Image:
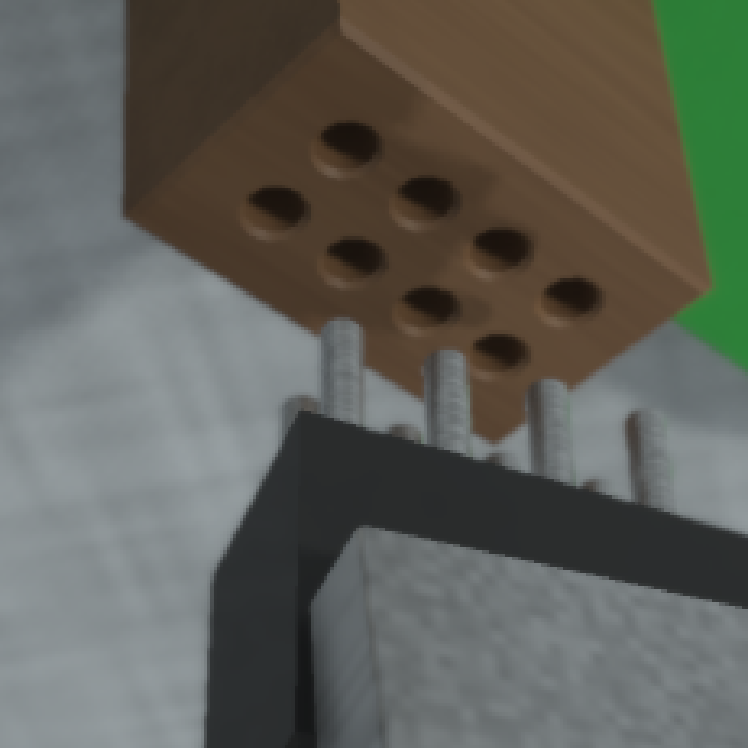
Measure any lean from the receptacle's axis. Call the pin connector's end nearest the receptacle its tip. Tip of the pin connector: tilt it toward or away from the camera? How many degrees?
Toward, 3°
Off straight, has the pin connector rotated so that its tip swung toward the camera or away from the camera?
Away from the camera
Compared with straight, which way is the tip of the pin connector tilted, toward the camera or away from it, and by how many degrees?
Away from the camera, 3°
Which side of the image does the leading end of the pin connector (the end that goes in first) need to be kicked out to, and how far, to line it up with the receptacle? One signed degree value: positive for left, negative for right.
2°
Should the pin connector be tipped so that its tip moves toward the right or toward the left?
Its tip should move toward the left.
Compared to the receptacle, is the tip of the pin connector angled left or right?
Right.
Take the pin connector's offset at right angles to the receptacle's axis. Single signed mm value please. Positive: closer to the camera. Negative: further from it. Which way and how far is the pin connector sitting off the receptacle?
-1.2
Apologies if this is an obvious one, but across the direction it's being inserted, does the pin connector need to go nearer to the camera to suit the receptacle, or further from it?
nearer
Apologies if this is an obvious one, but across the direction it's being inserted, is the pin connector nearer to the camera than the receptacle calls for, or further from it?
further
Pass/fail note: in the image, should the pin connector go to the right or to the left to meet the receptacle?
To the left
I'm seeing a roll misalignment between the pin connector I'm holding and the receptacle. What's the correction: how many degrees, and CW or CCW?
21° CW
